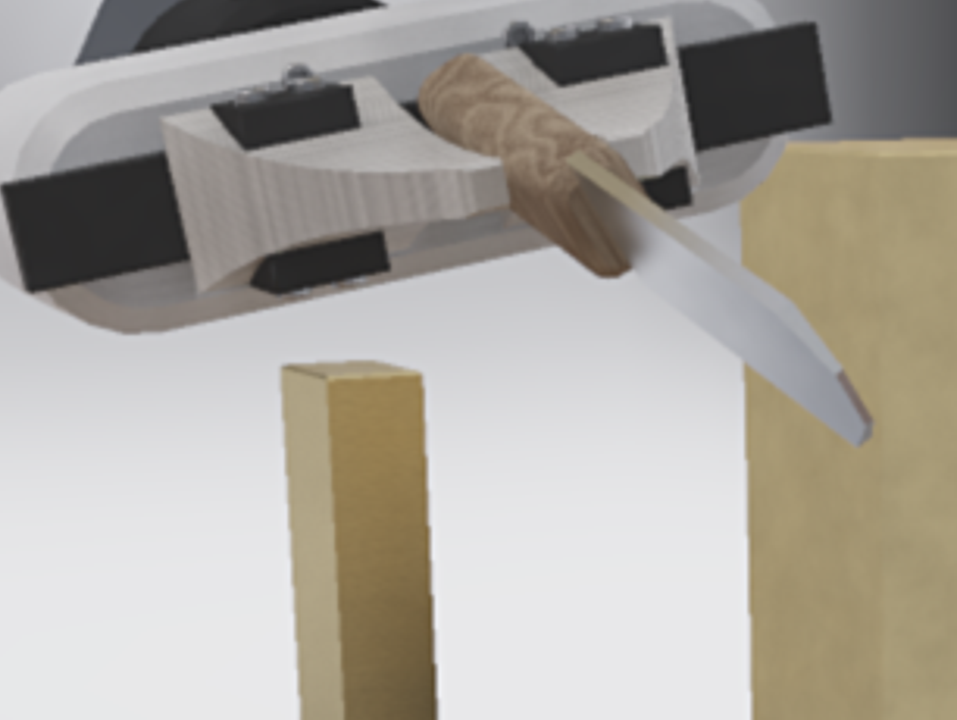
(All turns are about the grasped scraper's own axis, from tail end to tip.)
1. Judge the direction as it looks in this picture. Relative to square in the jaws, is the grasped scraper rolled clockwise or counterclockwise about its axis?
Counterclockwise
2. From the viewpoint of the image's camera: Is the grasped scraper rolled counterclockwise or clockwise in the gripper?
Counterclockwise
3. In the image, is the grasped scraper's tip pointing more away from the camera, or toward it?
Toward
